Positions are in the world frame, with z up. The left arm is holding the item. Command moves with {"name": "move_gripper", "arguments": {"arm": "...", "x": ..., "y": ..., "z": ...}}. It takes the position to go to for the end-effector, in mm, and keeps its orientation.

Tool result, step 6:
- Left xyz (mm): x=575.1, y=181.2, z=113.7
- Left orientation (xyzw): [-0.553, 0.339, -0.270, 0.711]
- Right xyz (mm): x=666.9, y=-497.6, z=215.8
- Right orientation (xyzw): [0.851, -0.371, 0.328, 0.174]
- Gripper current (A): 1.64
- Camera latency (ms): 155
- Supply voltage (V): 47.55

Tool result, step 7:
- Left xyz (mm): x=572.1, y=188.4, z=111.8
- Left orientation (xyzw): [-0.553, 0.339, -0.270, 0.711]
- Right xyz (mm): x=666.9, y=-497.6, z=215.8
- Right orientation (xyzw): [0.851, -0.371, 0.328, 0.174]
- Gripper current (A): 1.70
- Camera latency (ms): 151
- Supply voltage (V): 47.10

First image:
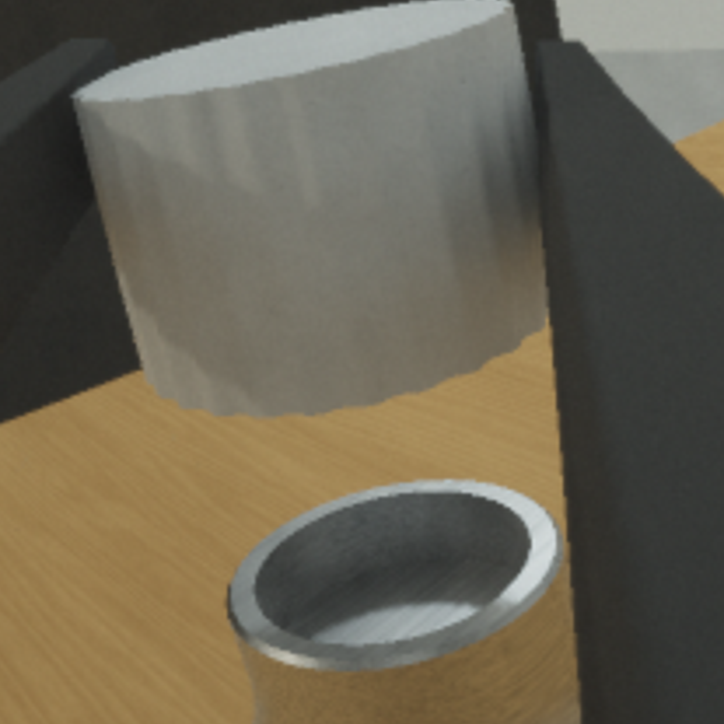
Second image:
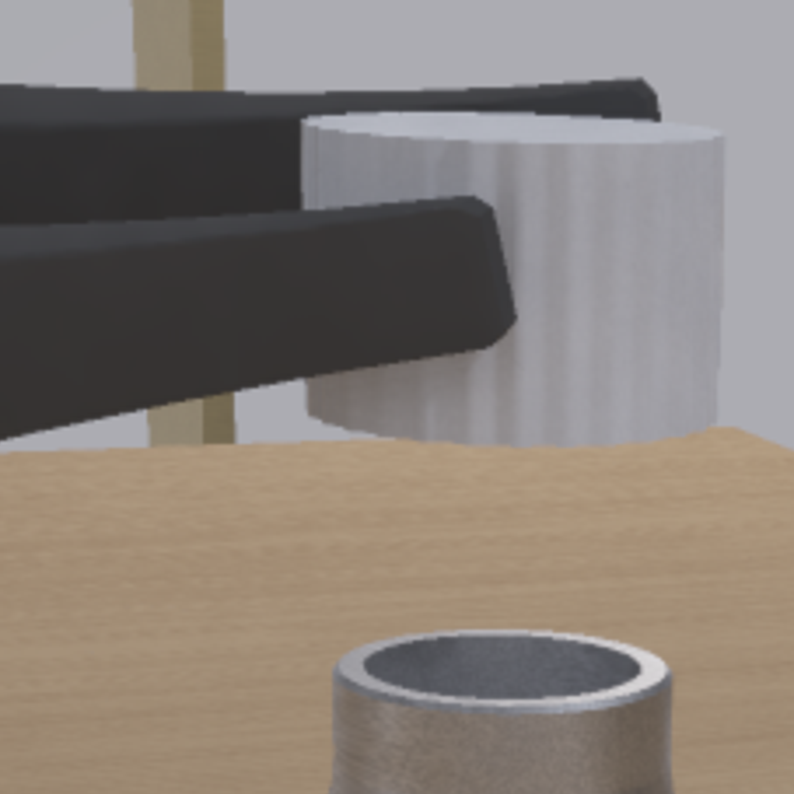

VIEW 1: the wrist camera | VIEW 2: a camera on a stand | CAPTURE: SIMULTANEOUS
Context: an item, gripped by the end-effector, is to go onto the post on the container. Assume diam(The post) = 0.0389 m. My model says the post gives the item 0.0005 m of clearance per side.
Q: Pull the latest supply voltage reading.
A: 47.10 V
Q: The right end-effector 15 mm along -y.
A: {"name": "move_gripper", "arguments": {"arm": "right", "x": 666.9, "y": -512.6, "z": 215.8}}
